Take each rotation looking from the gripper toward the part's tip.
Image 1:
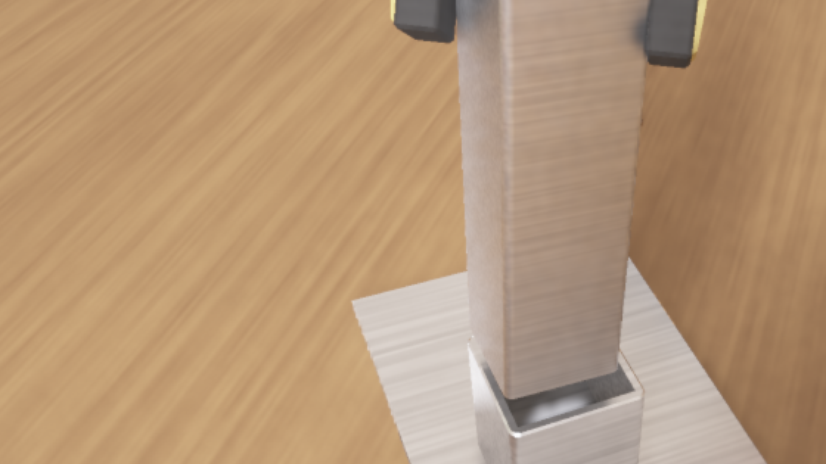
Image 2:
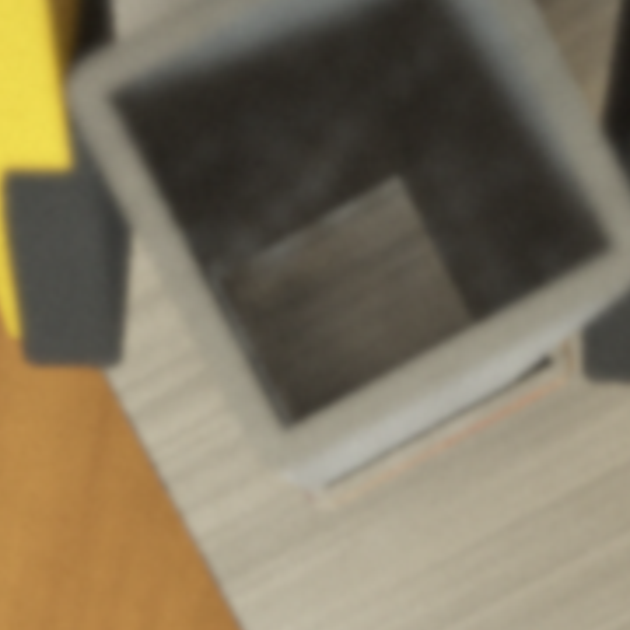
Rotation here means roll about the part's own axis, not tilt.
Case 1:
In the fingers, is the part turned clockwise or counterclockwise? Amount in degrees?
counterclockwise, 30 degrees

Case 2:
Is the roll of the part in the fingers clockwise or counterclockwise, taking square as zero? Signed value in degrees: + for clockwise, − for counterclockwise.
-30
